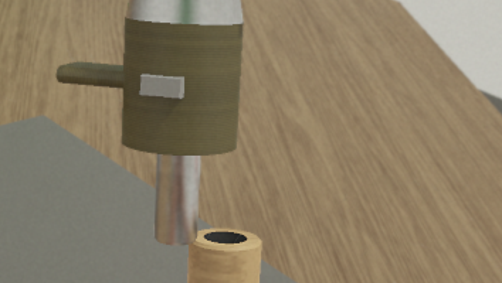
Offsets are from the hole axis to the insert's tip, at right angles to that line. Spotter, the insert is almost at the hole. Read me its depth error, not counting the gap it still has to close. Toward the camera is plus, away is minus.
+2.8 mm
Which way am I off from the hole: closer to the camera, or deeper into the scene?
Closer to the camera.
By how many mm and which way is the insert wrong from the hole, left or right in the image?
6.8 mm left
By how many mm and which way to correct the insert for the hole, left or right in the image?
6.8 mm right
